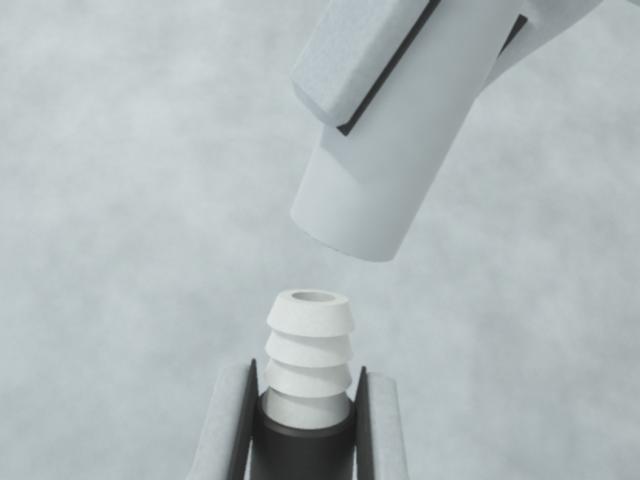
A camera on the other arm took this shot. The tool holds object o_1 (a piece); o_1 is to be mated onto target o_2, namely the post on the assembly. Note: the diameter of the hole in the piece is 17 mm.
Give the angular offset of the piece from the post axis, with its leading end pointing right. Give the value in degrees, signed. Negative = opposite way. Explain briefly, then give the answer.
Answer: Leading end at (342, 233)
30 mm back along its center line: (410, 81)
If it were straight, that would be at (353, 80)
The difference has a component of 51.5 px right
At about 5.44 px/mm, that's 51.5 / 5.44 = 9.5 mm
Its tail end leans asin(9.5 / 30) = 18° that way, so its leading end points left
Answer: -18

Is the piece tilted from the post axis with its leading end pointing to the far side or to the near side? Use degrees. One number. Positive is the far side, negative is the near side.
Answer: 16

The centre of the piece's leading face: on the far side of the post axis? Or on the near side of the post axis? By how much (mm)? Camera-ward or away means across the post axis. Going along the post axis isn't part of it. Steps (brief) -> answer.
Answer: Leading end at (342, 233), post at (313, 296)
Gap along the axis ≈ 11.8 mm
Pushed straight on, it lands at (338, 291)
Its miss has a component of 6.9 px to the far side
Scale that way ≈ 1.06 px/mm
Offset = 6.9 / 1.06 = 6.5 mm
Answer: 6.5 mm to the far side
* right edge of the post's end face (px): (348, 299)
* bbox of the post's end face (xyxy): [278, 289, 348, 305]
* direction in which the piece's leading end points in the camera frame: [-0.37, 0.87, 0.33]
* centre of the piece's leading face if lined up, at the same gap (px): (318, 232)
